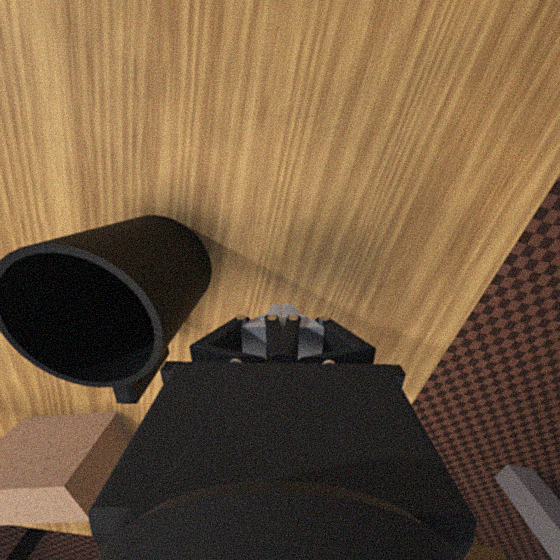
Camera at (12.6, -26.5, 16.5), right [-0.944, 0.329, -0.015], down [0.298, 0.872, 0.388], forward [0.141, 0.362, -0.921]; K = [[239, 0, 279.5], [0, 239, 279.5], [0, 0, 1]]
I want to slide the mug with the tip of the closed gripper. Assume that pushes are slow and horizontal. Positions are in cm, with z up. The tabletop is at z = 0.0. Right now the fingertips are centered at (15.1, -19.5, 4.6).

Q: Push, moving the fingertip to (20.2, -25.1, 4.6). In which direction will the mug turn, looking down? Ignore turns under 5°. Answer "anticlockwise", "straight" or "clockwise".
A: anticlockwise

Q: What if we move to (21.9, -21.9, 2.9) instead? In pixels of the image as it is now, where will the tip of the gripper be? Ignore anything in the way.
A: (170, 303)

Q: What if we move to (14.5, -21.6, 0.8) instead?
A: (281, 262)

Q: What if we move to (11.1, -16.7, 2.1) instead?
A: (350, 316)

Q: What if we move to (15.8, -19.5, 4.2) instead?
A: (271, 319)

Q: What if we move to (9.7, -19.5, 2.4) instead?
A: (363, 277)

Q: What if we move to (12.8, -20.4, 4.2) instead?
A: (316, 292)

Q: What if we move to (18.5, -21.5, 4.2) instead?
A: (217, 304)
